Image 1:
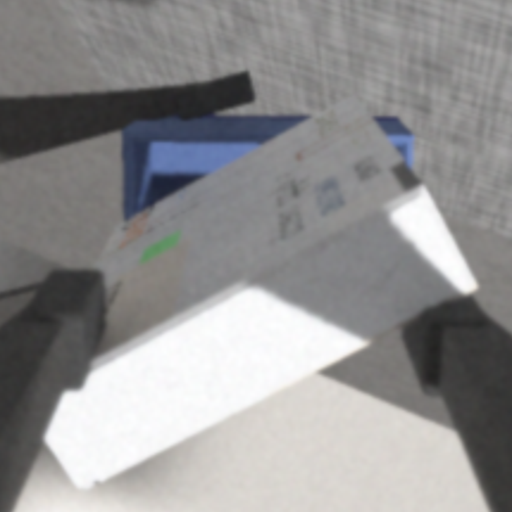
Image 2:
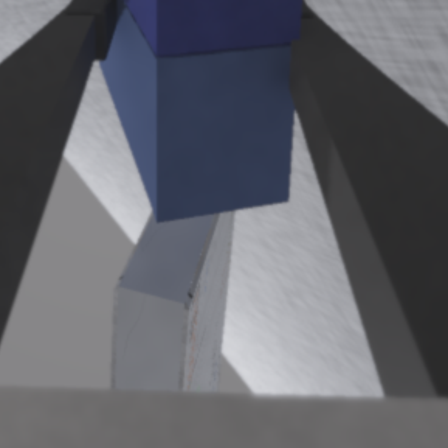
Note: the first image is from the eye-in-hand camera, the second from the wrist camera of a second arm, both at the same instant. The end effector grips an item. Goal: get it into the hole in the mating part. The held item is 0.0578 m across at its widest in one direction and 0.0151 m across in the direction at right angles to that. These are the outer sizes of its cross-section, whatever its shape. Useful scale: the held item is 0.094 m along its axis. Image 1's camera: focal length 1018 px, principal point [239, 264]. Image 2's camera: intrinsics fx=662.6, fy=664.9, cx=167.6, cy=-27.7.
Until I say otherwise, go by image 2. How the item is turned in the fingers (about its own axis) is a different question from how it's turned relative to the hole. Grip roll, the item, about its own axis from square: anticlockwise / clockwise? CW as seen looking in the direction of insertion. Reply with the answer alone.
Anticlockwise

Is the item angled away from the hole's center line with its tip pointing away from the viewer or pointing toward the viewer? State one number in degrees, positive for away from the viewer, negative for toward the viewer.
-2

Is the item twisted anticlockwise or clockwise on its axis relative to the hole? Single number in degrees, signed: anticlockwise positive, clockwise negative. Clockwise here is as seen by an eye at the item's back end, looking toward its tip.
30

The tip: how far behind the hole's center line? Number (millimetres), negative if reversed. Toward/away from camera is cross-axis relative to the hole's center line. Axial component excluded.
-2

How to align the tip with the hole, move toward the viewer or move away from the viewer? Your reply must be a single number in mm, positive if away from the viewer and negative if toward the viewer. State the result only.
2

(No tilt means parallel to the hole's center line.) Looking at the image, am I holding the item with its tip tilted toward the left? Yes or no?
No

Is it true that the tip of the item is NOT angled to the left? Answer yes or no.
yes

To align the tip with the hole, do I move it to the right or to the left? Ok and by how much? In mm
Left, 3 mm

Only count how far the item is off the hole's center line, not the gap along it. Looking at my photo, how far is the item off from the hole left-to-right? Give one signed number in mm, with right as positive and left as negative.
+3 mm

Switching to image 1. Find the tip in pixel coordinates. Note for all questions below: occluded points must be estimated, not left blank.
[250, 190]

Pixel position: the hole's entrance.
[265, 186]

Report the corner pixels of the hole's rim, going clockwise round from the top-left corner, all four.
[132, 142], [401, 146], [398, 228], [134, 223]

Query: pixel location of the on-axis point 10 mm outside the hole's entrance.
[264, 193]

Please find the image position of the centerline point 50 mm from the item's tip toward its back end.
[248, 253]

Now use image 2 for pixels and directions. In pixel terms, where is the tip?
[188, 202]

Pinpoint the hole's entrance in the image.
[175, 121]

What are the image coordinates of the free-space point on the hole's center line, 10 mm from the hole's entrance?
[175, 161]

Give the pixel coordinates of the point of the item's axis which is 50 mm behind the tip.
[176, 370]

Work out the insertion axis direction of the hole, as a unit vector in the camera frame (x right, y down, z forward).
[0.00, -0.96, -0.28]

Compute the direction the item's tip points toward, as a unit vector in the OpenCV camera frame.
[0.05, -0.95, -0.31]

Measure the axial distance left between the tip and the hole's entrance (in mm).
20 mm

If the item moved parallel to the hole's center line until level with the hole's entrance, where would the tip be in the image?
[189, 126]

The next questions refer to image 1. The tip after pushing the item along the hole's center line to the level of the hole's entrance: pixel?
[254, 175]
